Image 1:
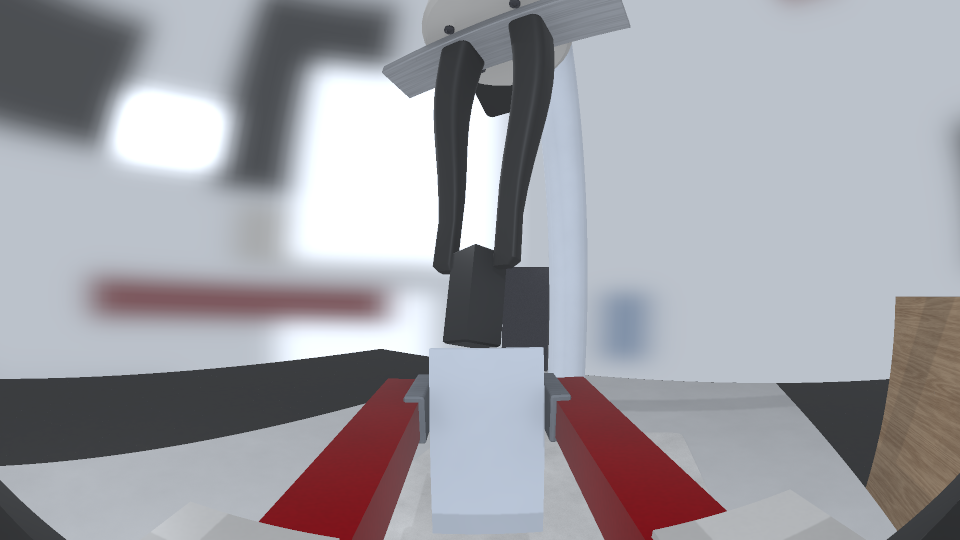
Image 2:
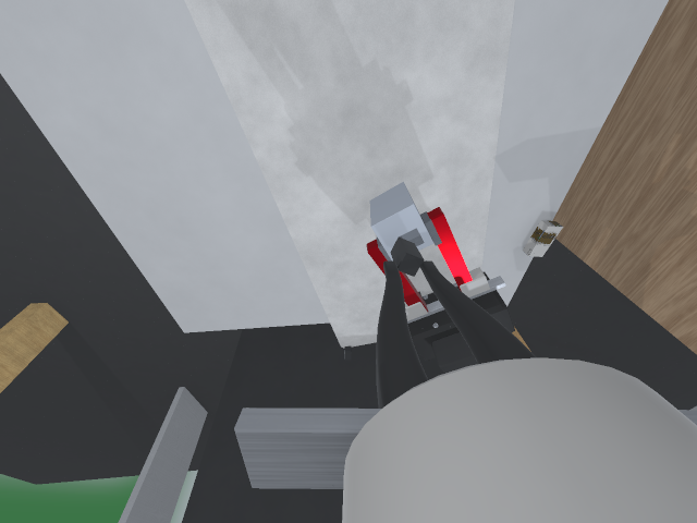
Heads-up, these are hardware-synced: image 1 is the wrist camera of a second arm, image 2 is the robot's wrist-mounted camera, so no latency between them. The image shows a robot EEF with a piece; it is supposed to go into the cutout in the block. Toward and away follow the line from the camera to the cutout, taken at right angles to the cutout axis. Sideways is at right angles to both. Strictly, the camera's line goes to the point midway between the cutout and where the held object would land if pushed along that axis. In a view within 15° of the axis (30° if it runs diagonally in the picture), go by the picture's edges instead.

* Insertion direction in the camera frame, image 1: [0.01, 0.98, -0.22]
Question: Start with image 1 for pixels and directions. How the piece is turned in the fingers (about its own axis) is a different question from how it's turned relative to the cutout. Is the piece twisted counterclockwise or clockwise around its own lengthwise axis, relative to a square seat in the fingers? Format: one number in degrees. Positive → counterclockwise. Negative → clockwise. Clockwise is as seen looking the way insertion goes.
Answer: -23
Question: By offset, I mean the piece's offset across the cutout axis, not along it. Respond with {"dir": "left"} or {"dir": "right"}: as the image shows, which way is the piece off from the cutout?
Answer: {"dir": "left"}
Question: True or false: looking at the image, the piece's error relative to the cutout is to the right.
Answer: False
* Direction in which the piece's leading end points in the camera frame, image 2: [0.01, -0.41, 0.91]
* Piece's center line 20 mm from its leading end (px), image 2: (407,258)
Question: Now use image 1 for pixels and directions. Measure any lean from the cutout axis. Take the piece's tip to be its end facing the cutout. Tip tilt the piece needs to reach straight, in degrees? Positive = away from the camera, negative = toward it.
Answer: +5°
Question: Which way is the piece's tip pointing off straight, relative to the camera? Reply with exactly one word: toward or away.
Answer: toward
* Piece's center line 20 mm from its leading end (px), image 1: (476,283)
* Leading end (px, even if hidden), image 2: (402,247)
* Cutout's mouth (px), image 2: (411,239)
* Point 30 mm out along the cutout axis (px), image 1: (497,255)
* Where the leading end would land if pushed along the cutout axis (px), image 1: (471,348)
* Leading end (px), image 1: (471,345)
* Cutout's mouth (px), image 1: (498,348)
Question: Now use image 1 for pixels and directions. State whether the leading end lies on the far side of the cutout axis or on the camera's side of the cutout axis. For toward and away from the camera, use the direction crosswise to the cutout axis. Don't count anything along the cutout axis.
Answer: Camera's side
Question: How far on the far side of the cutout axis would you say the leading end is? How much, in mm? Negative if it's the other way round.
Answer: -2
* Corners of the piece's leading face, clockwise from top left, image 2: (398,237), (413,243), (405,257), (391,251)
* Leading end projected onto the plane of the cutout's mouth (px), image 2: (402,246)
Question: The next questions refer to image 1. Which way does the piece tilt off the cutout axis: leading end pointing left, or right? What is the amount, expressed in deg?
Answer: 5° left
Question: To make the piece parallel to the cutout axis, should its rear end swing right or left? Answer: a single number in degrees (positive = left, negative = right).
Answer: 5
